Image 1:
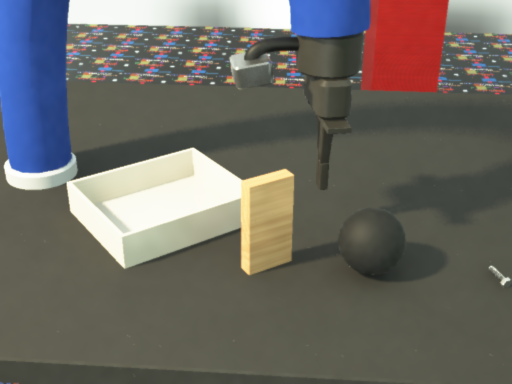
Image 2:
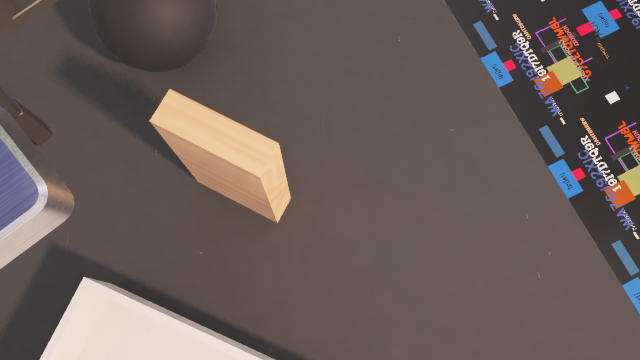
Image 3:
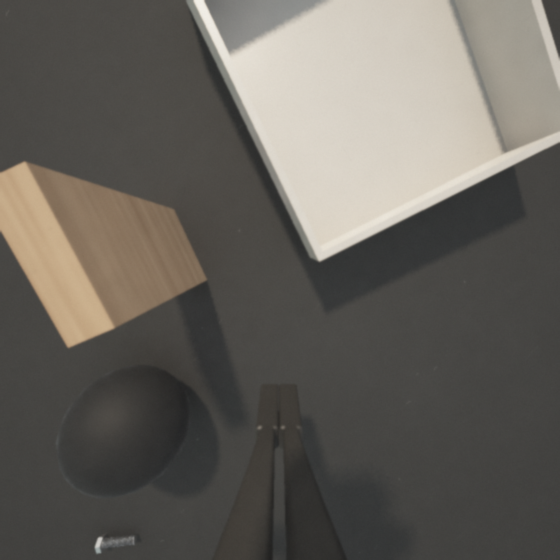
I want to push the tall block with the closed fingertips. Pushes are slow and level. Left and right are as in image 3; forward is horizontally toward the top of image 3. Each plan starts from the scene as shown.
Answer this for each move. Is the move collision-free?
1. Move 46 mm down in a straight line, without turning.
Yes.
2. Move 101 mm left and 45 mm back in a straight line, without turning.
No.
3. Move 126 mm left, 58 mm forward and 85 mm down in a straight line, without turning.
No.
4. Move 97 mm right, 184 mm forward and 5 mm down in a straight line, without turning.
Yes.
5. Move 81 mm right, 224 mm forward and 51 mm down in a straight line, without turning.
No.
